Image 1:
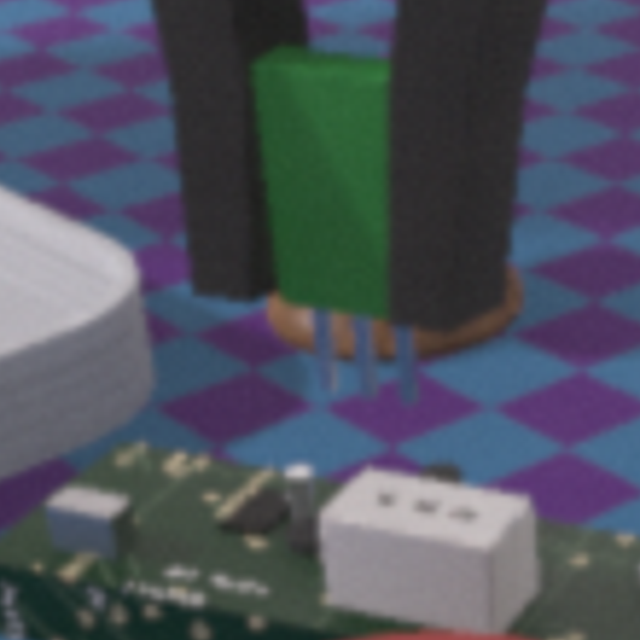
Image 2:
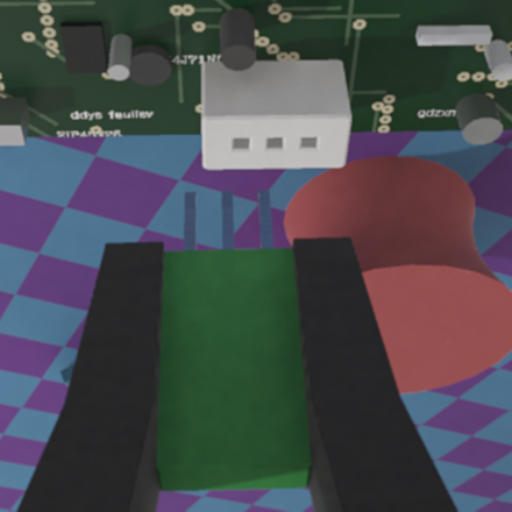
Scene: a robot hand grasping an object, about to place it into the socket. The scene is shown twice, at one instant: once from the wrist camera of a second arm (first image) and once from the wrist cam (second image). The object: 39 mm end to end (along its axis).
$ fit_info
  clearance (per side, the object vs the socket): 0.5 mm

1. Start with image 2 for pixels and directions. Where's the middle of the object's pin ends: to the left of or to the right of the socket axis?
left
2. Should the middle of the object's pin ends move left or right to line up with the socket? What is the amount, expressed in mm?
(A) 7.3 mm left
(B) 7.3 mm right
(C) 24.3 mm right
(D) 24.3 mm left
B
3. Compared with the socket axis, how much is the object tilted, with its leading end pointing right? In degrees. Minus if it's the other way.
0.0
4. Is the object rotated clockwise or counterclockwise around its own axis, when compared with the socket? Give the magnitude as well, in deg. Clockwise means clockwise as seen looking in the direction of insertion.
counterclockwise, 0.8 degrees
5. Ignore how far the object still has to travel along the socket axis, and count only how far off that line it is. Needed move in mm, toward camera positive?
-3.1 mm
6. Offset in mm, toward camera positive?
3.1 mm
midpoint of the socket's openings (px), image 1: (426, 505)
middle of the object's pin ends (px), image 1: (369, 394)
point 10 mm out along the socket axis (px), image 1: (418, 427)
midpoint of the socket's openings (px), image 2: (275, 144)
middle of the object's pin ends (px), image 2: (227, 194)
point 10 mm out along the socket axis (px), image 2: (279, 197)
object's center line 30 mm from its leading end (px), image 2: (232, 402)
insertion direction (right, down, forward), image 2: [-0.02, -0.68, 0.73]
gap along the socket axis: 11.5 mm
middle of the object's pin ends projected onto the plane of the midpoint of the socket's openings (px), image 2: (225, 133)
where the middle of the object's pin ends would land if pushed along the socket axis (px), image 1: (378, 484)
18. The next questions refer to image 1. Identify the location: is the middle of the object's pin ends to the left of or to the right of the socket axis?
left
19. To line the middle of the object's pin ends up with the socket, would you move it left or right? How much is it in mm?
right, 5.1 mm
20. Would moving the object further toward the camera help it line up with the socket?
Yes
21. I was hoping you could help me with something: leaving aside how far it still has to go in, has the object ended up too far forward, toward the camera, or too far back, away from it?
back
